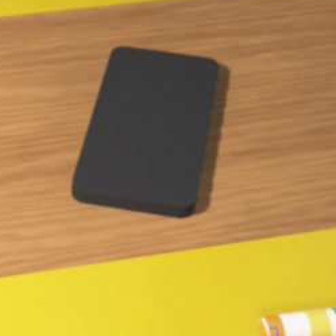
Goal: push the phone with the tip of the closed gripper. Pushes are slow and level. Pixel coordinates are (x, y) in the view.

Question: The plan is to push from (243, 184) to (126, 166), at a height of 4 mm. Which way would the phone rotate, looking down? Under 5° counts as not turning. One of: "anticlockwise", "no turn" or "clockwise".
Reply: clockwise
